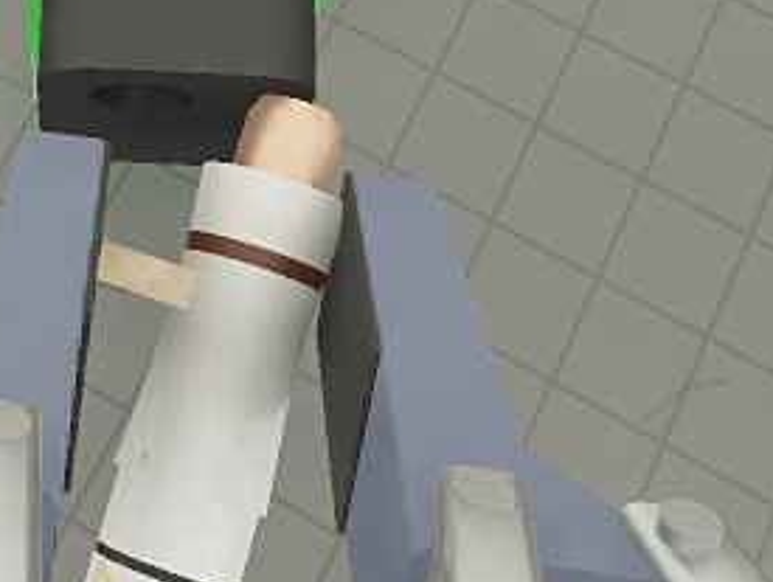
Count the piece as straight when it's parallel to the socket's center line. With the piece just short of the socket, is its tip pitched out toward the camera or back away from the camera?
Out toward the camera
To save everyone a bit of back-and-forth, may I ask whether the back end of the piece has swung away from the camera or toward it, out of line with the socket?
Away
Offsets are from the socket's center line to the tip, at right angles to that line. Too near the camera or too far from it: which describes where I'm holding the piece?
Too near the camera.
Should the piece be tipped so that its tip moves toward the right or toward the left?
Its tip should move toward the left.
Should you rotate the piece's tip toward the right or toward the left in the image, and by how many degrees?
Toward the left, 16°
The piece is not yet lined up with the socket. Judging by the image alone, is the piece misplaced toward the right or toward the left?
Toward the right
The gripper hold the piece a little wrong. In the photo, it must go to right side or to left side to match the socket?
Left side
